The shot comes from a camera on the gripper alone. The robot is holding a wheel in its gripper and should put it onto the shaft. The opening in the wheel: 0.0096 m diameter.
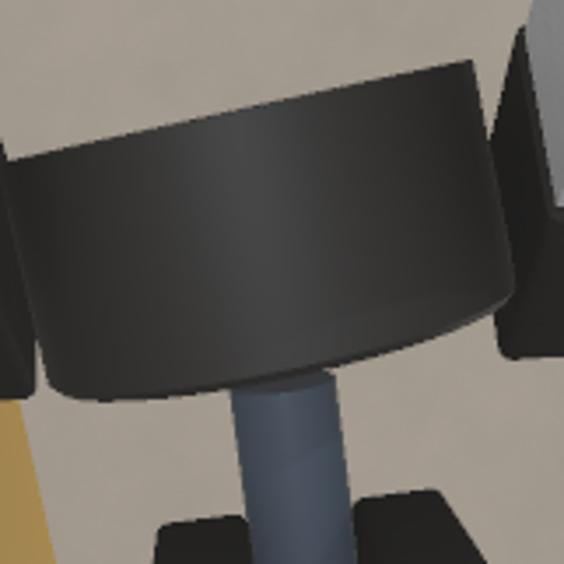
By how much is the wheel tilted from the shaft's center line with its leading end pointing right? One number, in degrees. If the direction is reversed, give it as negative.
4.7
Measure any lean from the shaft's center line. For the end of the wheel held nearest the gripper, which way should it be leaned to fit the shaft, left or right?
right
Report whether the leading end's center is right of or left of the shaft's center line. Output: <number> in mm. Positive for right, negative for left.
0
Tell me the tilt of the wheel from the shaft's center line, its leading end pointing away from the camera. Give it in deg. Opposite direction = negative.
-0.1
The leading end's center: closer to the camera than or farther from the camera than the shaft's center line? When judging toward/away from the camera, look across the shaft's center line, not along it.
Closer
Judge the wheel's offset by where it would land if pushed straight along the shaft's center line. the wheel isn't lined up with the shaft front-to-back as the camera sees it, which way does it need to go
back, away from the camera
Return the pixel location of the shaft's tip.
(282, 382)
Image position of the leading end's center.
(281, 337)
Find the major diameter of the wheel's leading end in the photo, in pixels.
478 px
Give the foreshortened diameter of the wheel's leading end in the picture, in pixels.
76 px
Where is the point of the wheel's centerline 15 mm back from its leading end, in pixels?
(244, 164)
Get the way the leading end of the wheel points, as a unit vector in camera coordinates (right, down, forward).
[0.21, 0.97, 0.12]
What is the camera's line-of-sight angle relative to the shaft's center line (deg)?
79.2 deg
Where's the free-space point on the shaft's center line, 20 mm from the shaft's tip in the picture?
(252, 155)
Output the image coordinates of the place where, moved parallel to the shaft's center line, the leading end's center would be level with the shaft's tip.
(288, 389)
